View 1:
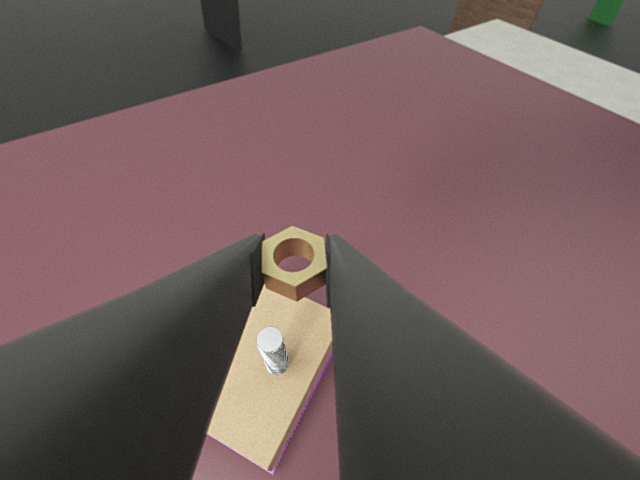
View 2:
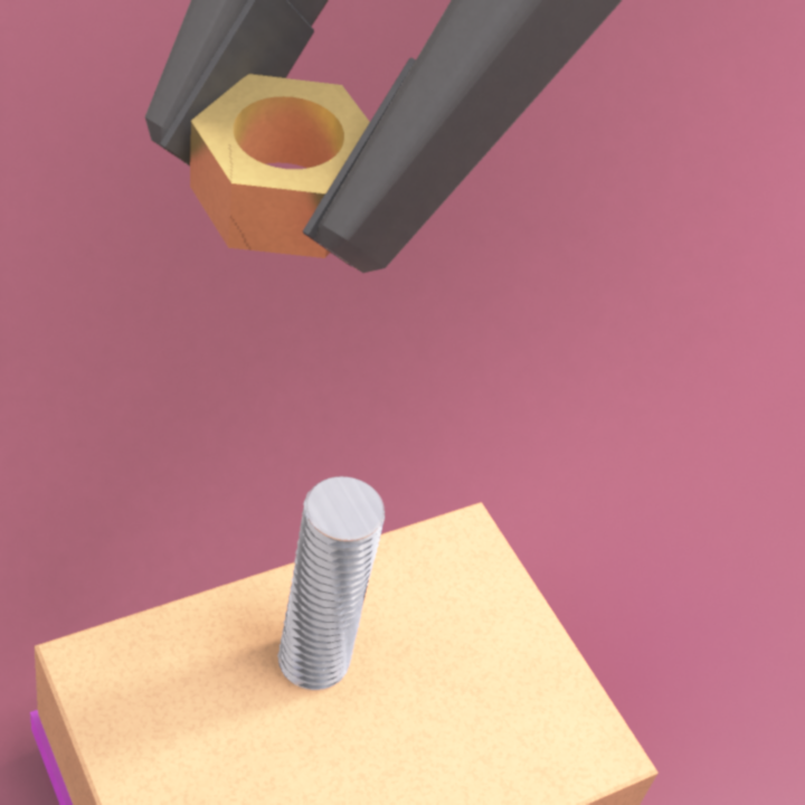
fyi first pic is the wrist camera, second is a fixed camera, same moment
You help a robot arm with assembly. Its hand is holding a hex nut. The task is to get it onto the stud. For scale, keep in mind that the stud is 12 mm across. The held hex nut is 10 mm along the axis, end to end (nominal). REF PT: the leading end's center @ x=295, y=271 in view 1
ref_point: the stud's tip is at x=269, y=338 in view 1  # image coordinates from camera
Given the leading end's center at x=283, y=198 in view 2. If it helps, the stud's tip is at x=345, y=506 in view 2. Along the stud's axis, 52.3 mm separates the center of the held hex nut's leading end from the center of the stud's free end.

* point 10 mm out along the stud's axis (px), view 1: x=266, y=331
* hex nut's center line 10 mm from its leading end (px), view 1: x=293, y=254
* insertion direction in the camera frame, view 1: [0.00, 0.54, 0.84]
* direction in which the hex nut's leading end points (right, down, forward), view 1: [0.00, 0.59, 0.81]
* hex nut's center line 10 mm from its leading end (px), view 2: x=288, y=133
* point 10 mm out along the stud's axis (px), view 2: x=354, y=462
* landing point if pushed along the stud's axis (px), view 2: x=248, y=475
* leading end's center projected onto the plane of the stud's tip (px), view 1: x=301, y=327

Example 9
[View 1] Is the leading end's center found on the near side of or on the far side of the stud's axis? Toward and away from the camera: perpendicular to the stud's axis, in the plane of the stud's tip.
far side

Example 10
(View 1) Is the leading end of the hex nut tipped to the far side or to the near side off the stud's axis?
near side

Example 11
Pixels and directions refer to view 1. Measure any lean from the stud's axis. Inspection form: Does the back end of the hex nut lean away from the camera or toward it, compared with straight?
The back end leans 3° away from the camera.

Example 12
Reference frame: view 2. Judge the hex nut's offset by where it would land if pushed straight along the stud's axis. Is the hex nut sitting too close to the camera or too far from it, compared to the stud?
Too far

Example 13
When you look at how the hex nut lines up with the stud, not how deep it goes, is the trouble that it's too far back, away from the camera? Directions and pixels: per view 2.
Yes
